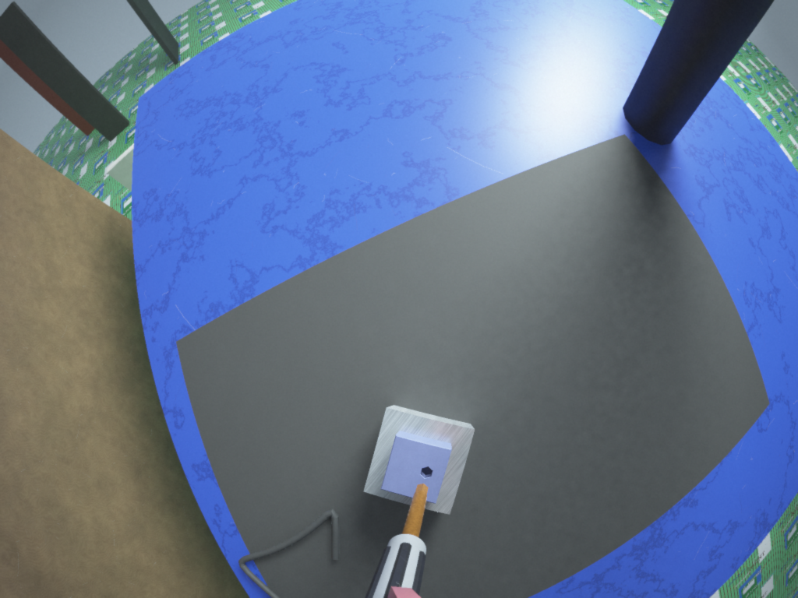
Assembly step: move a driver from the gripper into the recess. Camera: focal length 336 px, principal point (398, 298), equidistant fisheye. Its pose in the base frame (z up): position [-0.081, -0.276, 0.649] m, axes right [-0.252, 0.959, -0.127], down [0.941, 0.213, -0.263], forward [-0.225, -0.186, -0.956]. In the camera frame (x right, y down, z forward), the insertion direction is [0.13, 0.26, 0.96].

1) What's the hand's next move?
Swing the driver's rear end 8° toward the top of the picture, pivoting on its tip. Move the driver 1.1 mm to the right and 3.0 mm toward the top of the picture. Then slide it straight in.
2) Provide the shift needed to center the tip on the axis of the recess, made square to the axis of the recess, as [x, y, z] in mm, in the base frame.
[-3.2, 0.3, 0.0]
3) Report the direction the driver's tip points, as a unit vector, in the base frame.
[-0.14, 0.00, -0.99]
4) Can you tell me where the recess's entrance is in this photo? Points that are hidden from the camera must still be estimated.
(426, 472)
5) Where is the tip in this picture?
(422, 488)
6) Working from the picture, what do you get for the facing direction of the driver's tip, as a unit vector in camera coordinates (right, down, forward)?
[0.16, 0.13, 0.98]
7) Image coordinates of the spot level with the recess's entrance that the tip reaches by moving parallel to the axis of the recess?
(424, 477)
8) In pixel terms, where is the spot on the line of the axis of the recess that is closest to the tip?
(424, 483)
